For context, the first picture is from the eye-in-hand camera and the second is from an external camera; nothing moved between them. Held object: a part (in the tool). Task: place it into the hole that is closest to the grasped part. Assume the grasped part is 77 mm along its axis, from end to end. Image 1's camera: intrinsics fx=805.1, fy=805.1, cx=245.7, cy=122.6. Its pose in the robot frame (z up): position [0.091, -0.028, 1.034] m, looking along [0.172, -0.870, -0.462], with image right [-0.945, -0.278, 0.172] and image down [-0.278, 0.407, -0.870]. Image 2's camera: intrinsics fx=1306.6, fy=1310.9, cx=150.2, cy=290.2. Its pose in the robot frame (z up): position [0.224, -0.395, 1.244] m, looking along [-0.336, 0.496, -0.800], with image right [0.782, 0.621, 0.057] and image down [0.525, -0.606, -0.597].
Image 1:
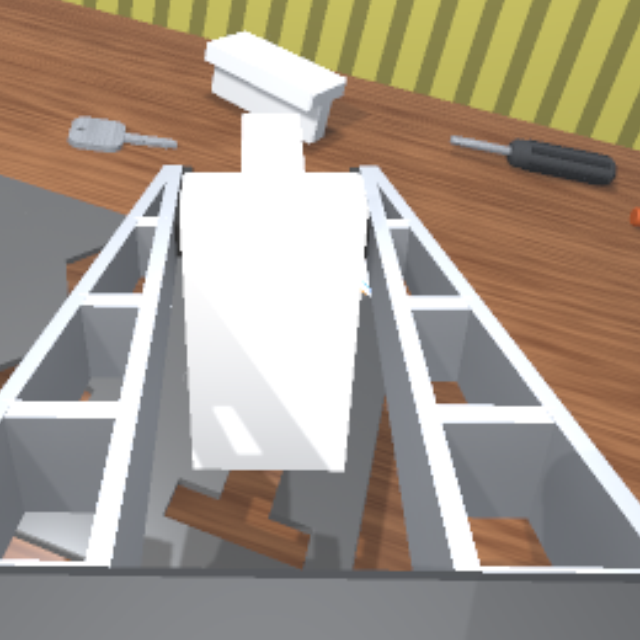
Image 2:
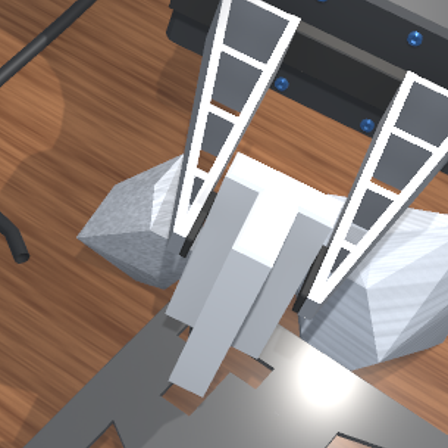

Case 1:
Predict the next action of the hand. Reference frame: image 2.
Tilt the part's upper end 10° left, pivoting on its tip. Twist it 16° clockwise, as seen from its upper end. Move the part 1.7 mm right and 5.1 mm to the far side. Then slide it straight in.
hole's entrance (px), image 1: (251, 483)
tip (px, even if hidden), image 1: (267, 412)
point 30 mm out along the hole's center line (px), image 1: (273, 400)
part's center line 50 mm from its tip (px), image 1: (270, 257)
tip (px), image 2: (203, 351)
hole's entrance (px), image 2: (205, 373)
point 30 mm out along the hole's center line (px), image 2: (213, 323)
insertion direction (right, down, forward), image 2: [-0.06, 0.60, 0.80]
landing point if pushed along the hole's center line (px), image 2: (198, 384)
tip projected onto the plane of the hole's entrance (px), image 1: (253, 466)
